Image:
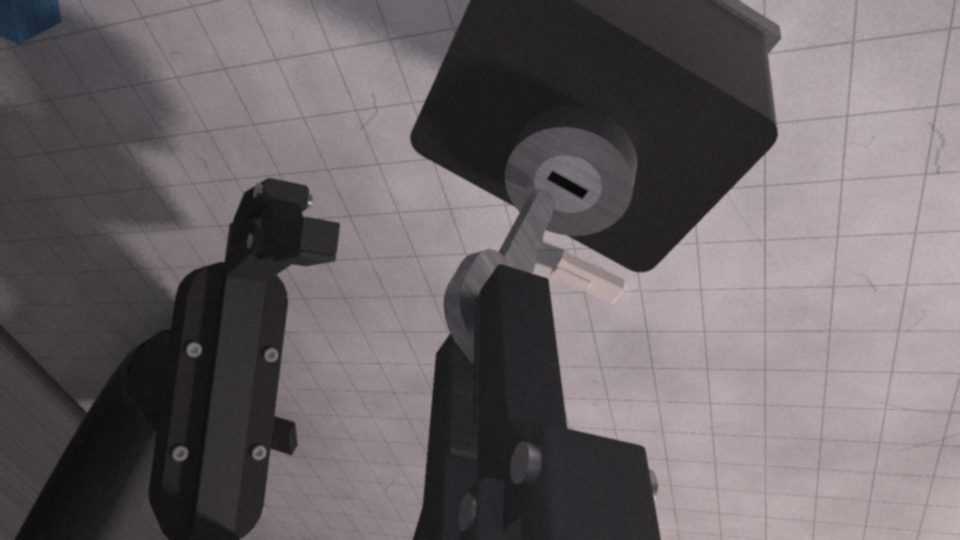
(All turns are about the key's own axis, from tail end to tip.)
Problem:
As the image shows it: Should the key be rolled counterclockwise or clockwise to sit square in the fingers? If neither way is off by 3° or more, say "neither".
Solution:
counterclockwise

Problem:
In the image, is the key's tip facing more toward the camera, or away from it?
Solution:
away

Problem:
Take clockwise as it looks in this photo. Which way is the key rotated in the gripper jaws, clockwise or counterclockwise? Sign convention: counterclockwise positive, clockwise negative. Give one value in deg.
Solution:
-31
